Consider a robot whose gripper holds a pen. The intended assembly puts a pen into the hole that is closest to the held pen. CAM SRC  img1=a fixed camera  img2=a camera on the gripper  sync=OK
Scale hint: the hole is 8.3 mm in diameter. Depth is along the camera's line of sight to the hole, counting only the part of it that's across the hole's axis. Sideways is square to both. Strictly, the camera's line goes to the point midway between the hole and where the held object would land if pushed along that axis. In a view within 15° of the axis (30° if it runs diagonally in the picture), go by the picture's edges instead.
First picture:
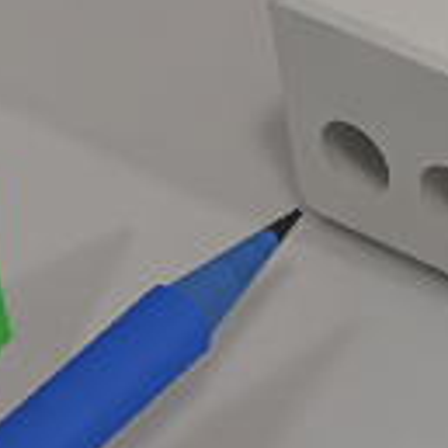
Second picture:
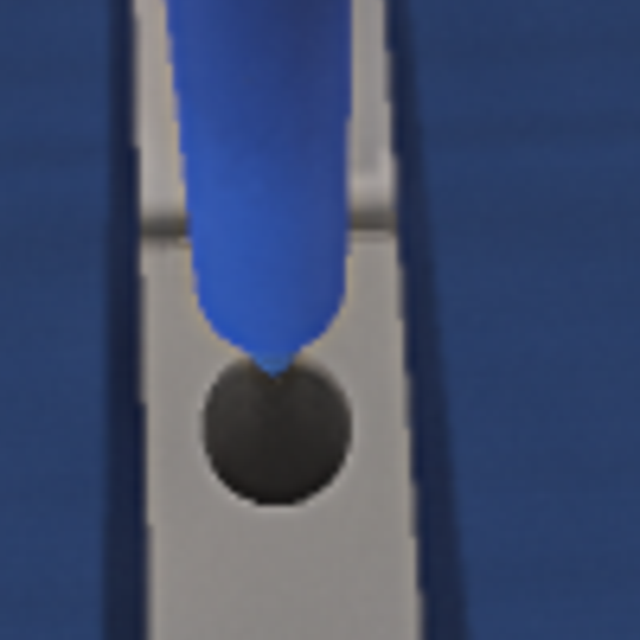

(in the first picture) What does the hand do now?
It's lined up and straight, so guide it straight in.
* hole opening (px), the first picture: [355, 157]
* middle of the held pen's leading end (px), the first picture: [298, 212]
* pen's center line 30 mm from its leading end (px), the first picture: [72, 415]
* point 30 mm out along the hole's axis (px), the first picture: [136, 353]
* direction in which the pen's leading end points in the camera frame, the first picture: [0.59, -0.48, 0.65]
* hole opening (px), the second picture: [276, 425]
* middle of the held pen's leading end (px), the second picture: [274, 374]
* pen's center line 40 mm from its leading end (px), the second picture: [263, 96]
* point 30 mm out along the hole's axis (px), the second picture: [268, 247]
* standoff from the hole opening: 8.2 mm
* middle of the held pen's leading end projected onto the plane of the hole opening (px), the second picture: [276, 417]
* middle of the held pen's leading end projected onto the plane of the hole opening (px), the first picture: [355, 161]
